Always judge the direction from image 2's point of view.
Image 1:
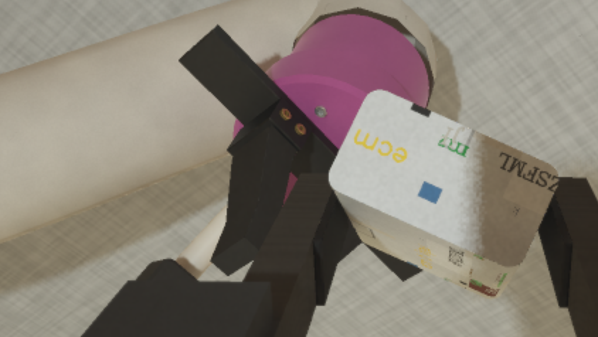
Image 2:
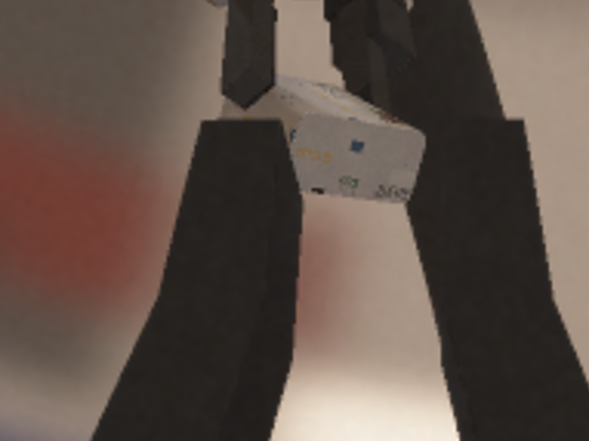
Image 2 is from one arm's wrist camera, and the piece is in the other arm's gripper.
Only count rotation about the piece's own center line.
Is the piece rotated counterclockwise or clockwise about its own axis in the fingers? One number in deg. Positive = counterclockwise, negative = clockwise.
23.9
